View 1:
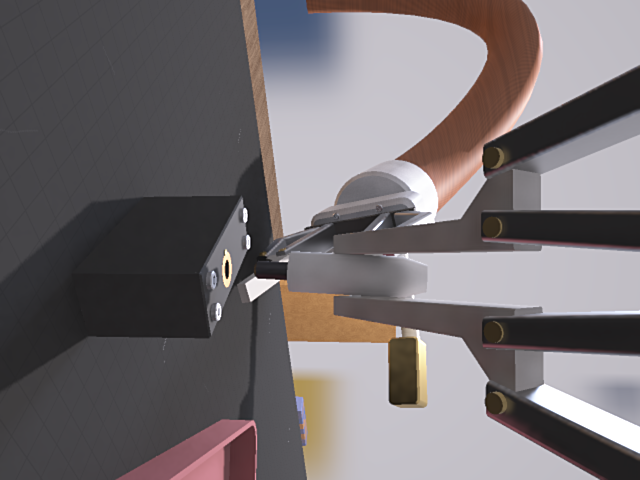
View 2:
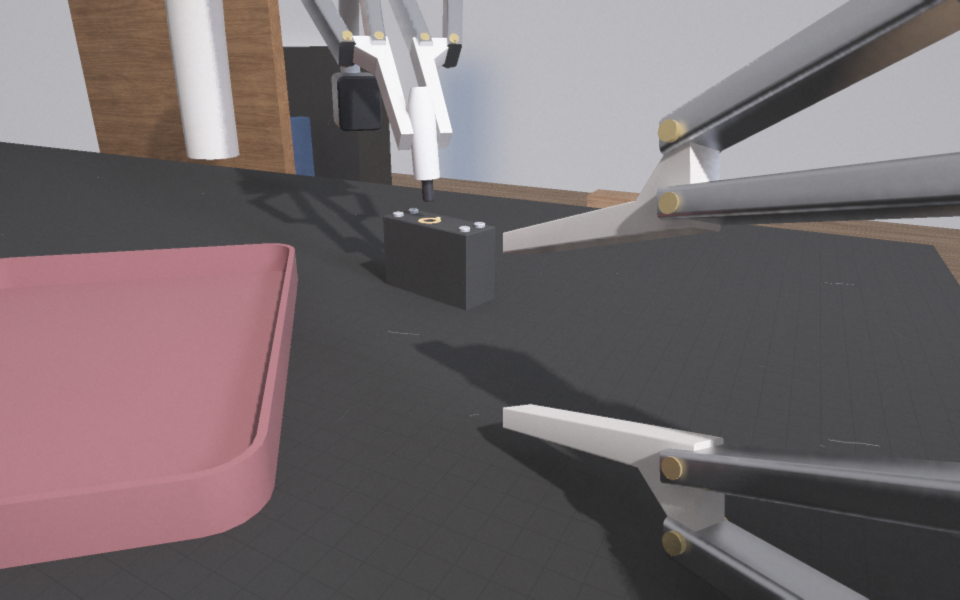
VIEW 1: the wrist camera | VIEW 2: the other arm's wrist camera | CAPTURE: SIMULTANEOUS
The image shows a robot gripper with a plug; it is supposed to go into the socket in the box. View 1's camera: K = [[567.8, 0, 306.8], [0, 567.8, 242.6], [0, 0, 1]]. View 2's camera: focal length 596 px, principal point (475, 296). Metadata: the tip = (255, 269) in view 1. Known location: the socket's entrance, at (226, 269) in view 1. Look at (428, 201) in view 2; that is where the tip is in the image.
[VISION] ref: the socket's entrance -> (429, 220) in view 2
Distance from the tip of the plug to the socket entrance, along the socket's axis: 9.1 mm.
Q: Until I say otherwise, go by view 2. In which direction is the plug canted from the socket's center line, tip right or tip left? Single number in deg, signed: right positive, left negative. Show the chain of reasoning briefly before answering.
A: Tip at (428, 201)
50 mm back along its center line: (419, 89)
If it were straight, that would be at (426, 89)
The difference has a component of 6.7 px left
At about 2.25 px/mm, that's 6.7 / 2.25 = 3.0 mm
Its rear end leans asin(3.0 / 50) = 3° that way, so its tip points right
So: 3
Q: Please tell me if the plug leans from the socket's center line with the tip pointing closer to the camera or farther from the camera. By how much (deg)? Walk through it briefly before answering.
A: If it were straight, the plug would be seen about 78° from end-on
It's seen about 80° from end-on
Its rear end leans 80 - 78 = 2° farther from the camera, so its tip points closer to the camera
So: 2 degrees closer
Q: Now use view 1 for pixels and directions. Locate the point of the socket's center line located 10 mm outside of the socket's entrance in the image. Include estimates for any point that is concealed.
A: (258, 269)
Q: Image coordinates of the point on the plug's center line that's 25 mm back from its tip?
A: (337, 273)
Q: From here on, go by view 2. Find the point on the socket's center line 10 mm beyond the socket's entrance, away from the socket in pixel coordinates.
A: (429, 199)
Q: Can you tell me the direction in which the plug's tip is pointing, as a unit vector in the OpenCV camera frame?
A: [0.06, 0.94, 0.33]
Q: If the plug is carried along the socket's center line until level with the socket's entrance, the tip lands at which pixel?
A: (429, 220)
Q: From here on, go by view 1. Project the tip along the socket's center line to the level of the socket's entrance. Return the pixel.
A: (226, 269)
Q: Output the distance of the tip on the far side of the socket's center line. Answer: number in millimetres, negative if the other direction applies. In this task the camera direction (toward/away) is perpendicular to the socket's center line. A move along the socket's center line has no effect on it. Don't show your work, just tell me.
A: -0.9
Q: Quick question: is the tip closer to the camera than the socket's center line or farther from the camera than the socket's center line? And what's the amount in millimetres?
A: 0.9 mm closer
